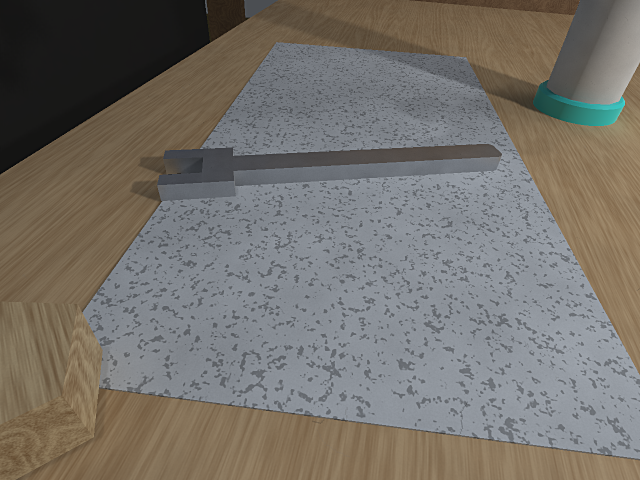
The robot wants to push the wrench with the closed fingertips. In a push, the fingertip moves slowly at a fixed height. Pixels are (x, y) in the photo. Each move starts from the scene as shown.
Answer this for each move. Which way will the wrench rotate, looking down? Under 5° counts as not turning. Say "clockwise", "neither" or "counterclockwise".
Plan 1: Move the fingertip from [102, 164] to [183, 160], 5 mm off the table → neither
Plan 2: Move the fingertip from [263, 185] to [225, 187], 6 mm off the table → neither
